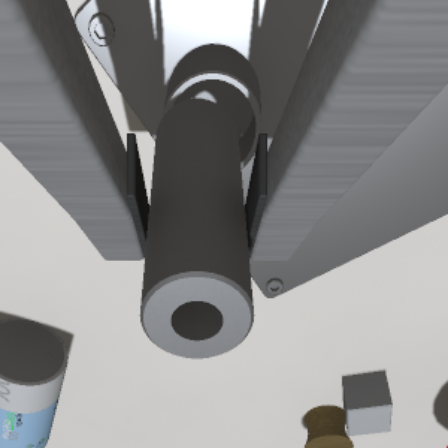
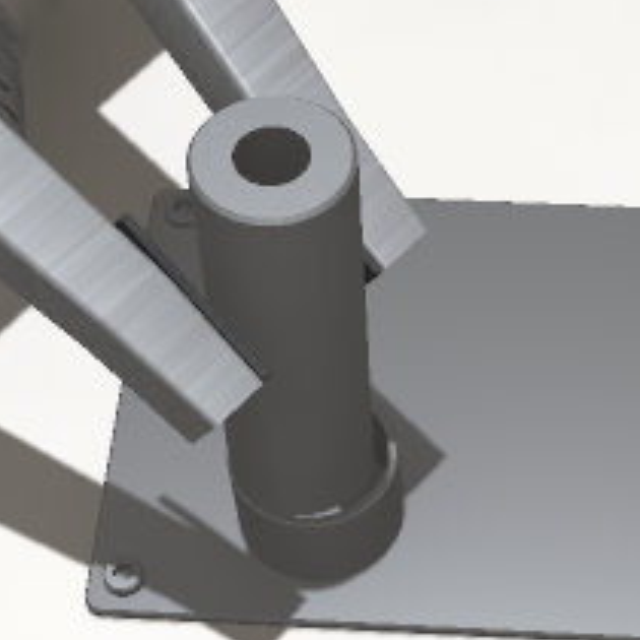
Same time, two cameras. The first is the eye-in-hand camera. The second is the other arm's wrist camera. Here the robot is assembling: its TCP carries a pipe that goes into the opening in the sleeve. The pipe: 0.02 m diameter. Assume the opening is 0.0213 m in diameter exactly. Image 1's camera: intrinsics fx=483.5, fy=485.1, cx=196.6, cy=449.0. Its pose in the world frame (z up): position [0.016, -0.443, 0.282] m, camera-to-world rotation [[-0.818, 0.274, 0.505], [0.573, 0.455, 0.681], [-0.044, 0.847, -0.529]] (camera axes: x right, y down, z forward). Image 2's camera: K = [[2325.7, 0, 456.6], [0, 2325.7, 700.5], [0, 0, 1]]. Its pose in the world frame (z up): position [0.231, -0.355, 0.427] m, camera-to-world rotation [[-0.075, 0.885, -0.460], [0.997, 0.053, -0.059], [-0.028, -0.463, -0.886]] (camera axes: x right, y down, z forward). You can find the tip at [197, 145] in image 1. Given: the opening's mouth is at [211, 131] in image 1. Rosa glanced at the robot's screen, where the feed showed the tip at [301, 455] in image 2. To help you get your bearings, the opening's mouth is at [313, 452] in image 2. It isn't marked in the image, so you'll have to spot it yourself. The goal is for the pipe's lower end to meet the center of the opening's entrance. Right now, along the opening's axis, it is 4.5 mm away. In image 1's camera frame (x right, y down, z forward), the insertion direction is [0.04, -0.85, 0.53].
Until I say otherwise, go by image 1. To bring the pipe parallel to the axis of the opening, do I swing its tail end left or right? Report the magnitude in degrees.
2° left
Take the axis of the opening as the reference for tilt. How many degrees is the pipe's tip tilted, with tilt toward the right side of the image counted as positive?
-2°
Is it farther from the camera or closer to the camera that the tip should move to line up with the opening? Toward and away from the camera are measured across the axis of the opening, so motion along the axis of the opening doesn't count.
Closer
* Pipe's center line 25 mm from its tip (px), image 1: [197, 206]
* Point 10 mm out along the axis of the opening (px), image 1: [210, 152]
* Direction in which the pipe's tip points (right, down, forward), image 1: [0.00, -0.85, 0.53]
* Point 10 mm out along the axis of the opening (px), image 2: [306, 411]
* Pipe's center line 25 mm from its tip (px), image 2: [290, 341]
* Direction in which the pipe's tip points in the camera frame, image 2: [0.00, 0.49, 0.87]
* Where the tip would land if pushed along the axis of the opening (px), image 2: [304, 473]
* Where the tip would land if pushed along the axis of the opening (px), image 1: [197, 136]
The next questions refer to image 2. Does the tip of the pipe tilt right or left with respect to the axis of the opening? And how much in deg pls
2° left
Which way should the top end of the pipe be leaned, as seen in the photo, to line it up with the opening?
Left
